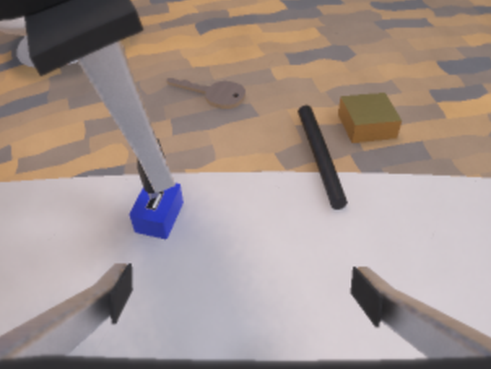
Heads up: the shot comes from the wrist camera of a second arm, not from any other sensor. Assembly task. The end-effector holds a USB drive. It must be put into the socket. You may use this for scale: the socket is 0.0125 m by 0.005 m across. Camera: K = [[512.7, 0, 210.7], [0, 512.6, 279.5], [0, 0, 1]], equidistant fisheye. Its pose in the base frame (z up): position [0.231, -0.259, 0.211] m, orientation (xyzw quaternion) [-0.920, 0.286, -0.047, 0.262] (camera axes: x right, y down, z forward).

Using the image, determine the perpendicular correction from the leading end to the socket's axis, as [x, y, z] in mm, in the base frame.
[1.8, 3.0, 0.0]
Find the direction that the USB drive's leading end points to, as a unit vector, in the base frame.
[0.01, 0.35, -0.94]
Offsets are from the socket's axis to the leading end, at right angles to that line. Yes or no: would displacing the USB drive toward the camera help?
No
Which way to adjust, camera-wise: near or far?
Far.
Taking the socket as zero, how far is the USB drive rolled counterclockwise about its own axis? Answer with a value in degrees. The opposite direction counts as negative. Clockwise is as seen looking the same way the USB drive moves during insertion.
37
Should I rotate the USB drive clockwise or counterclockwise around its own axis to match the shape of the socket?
clockwise
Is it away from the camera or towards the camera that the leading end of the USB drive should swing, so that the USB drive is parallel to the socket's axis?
towards
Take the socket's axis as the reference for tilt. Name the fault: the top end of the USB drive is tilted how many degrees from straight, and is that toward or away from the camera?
20 degrees toward the camera
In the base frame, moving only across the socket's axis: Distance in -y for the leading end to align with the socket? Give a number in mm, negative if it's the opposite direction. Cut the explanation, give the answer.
-3
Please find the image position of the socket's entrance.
(155, 199)
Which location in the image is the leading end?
(150, 187)
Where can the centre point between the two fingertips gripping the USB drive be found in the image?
(155, 163)
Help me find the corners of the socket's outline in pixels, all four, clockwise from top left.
(155, 189), (164, 191), (155, 209), (146, 207)
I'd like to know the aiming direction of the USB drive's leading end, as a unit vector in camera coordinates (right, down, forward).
[-0.12, 0.23, 0.97]
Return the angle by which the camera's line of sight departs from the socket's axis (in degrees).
41°
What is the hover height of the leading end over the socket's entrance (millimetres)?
14 mm
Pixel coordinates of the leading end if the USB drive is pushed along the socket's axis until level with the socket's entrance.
(154, 204)
